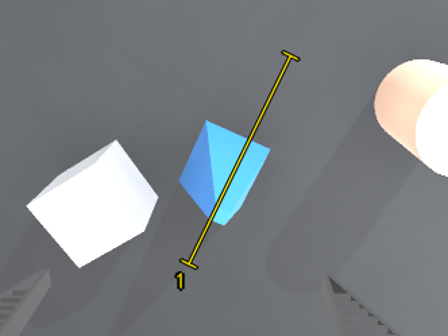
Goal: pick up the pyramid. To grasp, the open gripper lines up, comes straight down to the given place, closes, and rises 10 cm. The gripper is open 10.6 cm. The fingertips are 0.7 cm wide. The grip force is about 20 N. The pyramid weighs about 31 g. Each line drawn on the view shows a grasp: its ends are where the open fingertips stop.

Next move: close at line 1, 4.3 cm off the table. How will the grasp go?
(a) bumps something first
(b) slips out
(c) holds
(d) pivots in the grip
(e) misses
c
